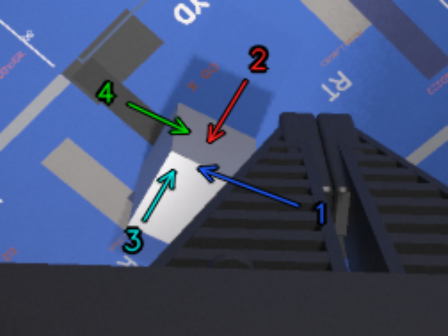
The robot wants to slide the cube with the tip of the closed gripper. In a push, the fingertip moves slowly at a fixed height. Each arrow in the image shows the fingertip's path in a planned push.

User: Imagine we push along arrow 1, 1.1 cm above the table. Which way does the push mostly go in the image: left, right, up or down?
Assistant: left

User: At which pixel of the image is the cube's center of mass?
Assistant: (195, 179)

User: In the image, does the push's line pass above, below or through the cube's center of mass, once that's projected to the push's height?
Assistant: Through it

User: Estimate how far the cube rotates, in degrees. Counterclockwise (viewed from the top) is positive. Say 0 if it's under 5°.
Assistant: 0
